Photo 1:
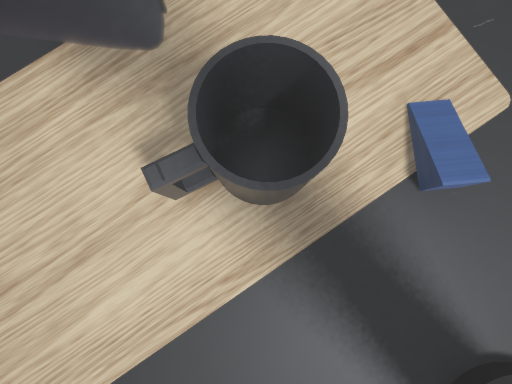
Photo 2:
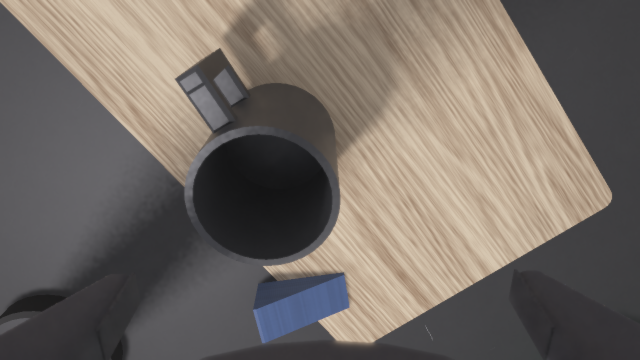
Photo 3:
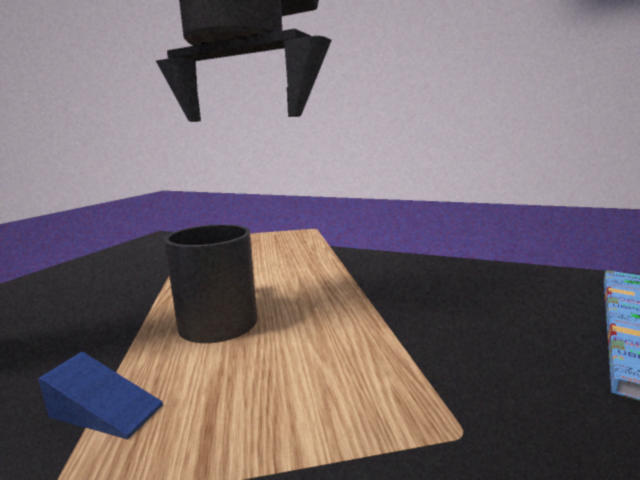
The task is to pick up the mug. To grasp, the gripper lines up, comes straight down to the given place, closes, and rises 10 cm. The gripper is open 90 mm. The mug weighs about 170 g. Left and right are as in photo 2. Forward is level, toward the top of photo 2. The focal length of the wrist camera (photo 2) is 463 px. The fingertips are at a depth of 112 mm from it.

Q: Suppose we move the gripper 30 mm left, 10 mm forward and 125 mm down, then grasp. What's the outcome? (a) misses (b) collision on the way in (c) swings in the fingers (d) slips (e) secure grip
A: e

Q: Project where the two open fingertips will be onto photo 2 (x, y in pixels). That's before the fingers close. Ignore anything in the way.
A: (167, 109) and (354, 107)
